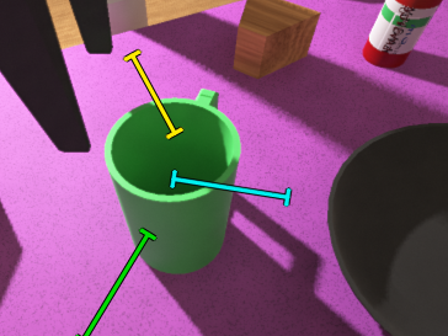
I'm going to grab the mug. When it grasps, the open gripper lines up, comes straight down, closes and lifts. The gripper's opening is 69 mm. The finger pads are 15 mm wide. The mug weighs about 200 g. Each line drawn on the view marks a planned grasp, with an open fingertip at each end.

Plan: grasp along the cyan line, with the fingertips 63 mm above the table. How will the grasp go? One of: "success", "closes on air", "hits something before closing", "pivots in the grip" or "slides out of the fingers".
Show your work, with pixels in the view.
Open fingertips: (173, 178) and (287, 197)
Way in: clear.
The fingers overlap it by 30 mm from their tips.
Width at the pads: 4 mm
Once gripped, the pads press on it about 5° from head-on.
Weight: about 200 g
Center of mass: (179, 194), 33 mm horizontally from the middle of where it's gripped
The pads can hold that.
Answer: success
